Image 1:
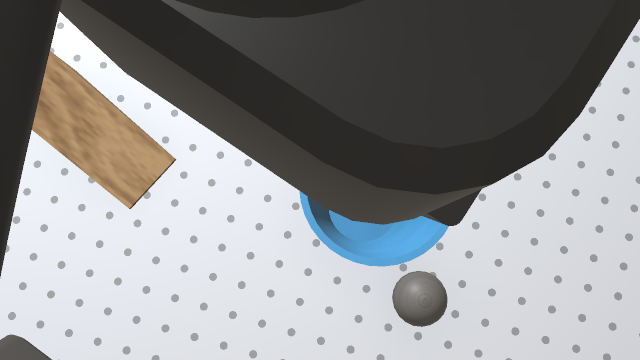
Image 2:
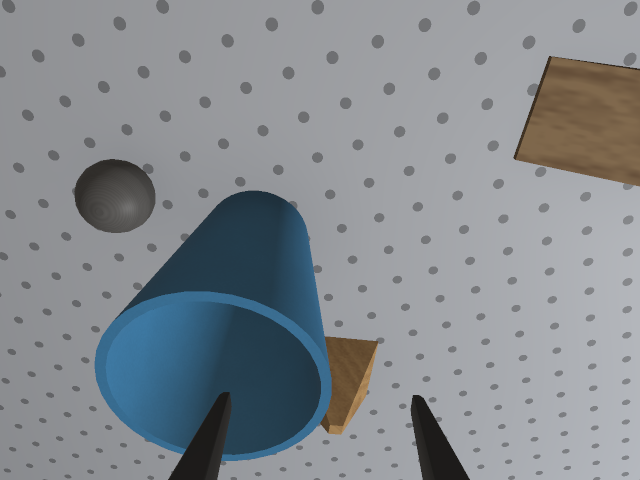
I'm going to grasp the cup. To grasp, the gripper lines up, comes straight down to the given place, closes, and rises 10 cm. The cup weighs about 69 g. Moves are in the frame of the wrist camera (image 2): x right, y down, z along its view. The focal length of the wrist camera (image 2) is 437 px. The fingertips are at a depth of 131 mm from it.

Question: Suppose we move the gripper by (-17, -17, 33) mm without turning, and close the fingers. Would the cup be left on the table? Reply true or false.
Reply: false

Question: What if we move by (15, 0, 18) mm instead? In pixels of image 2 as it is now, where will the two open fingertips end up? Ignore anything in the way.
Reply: (285, 380) and (443, 382)

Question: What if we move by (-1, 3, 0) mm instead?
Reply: (228, 409) and (409, 412)

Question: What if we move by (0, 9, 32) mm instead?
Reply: (248, 392) and (393, 394)

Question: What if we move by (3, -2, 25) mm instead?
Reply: (252, 369) and (403, 371)

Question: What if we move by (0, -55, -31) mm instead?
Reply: (203, 210) and (440, 213)

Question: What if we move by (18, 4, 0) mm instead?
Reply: (290, 411) and (471, 414)

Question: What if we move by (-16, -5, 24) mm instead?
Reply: (199, 360) and (351, 363)
